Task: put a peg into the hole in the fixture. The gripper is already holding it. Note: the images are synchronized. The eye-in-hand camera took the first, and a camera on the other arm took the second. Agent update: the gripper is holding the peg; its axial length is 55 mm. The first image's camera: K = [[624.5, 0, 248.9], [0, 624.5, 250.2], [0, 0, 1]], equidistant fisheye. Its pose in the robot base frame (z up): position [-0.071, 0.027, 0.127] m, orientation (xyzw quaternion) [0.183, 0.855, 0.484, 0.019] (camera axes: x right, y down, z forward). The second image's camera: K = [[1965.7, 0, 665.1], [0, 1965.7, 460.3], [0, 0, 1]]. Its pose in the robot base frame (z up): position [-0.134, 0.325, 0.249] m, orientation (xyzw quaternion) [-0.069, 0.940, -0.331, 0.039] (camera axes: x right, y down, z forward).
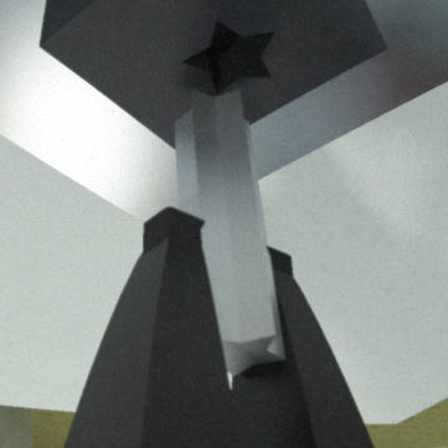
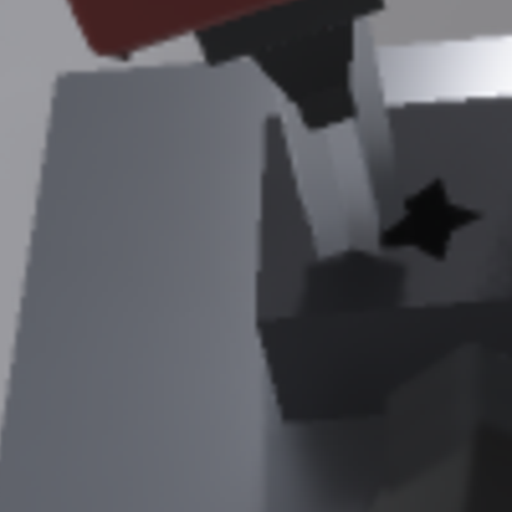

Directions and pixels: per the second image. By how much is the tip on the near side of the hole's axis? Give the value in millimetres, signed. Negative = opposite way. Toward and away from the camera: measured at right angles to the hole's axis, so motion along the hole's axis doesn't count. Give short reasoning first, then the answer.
The second image: tip at [354, 228], hole at [421, 220]
The first image: tip at [212, 113], hole at [232, 58]
Let g be the gap along the axis, d the offset away from the second image's camera, and s the offset to the right in the second image
s ≈ -10.5 mm
In the second image it looks 0.4 mm out along the axis: 0.73 g + 0.69 d + 0.02 s = 0.4
In the first image it looks 10.5 mm out along the axis: 0.65 g - 0.64 d - 0.42 s = 10.5
Solving: g = 5.0 mm, d = -4.4 mm
So: 4.4

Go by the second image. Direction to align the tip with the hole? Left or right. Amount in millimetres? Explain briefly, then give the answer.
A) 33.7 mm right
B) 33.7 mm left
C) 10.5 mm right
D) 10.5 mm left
Tip at [354, 228], hole at [421, 220]
Gap along the axis ≈ 5.0 mm
Pushed straight in, it lands at [359, 251]
Its miss has a component of 66.8 px left
Scale that way ≈ 6.34 px/mm
Offset = 66.8 / 6.34 = 10.5 mm
So: C

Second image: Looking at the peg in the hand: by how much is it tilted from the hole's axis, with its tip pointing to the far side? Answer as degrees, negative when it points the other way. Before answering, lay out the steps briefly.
If it were straight, the peg would be seen about 47° from end-on
It's seen about 49° from end-on
Its tail end leans 49 - 47 = 2° to the far side, so its tip points to the near side
So: -2

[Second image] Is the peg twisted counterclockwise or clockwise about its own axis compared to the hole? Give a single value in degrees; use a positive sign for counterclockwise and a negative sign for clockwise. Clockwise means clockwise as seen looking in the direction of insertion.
13
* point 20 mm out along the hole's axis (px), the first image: [246, 128]
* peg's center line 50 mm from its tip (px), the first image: [235, 330]
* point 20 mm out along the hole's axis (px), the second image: [405, 125]
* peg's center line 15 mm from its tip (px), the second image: [338, 153]
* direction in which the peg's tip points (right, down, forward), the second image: [0.05, 0.66, 0.75]
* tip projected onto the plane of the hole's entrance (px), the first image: [210, 97]
